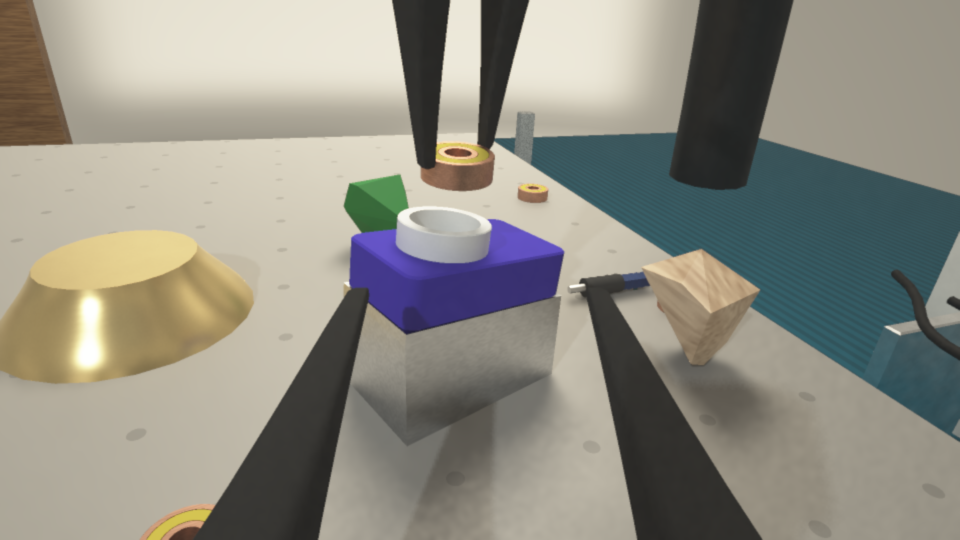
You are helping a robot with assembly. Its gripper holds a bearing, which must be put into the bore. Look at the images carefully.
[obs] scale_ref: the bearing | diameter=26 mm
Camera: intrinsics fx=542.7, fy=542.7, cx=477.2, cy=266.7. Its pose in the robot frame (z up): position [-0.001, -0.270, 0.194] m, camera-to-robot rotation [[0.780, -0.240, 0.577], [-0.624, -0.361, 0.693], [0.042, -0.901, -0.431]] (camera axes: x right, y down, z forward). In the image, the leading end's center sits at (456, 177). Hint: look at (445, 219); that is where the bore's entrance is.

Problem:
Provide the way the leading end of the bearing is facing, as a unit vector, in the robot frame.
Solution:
[0.02, 0.08, -1.00]
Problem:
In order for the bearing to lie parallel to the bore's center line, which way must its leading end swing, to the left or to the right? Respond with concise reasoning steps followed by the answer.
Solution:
Leading end at (456, 177)
10 mm back along its center line: (458, 150)
If it were straight, that would be at (459, 149)
The difference has a component of 1.6 px to the left
At about 2.86 px/mm, that's 1.6 / 2.86 = 0.6 mm
Its rear end leans asin(0.6 / 10) = 3° that way, so its leading end points to the right
Answer: Left
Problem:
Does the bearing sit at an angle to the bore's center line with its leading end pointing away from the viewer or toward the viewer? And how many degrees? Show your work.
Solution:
If it were straight, the bearing would be seen about 78° from end-on
It's seen about 69° from end-on
Its rear end leans 78 - 69 = 9° toward the viewer, so its leading end points away from the viewer
Answer: 9° away
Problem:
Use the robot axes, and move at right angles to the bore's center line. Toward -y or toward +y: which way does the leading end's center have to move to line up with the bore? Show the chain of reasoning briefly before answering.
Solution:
Move to the right ≈ -2.4 mm, along [0.78, -0.62, -0.09]
Move away from the viewer ≈ 1.1 mm, along [0.61, 0.79, -0.07]
y: -2.4 × -0.62 + 1.1 × 0.79 = 2.4 mm
Answer: +y
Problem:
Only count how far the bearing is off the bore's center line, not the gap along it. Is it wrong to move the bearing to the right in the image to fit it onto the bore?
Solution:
Yes
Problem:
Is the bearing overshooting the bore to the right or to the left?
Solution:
right
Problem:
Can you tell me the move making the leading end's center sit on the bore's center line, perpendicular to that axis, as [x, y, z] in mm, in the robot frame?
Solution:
[-1.2, 2.3, 0.1]
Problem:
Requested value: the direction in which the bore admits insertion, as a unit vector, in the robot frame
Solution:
[-0.11, 0.00, -0.99]
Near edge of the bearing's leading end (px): (455, 191)
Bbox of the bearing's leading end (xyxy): [420, 164, 492, 191]
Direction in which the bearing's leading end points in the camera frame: [-0.08, 0.86, 0.50]
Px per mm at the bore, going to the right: 2.7
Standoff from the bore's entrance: 16.6 mm
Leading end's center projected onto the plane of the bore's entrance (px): (451, 221)
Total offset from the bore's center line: 2.6 mm
